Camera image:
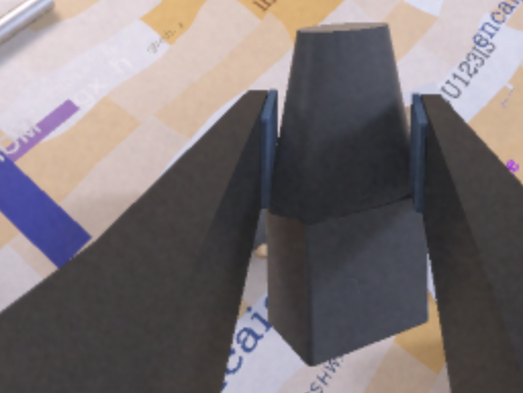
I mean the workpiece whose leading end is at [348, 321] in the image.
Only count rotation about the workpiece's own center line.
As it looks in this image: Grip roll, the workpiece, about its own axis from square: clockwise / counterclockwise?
Counterclockwise
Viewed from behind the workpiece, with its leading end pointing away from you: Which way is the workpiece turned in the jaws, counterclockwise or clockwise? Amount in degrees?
Counterclockwise, 32°
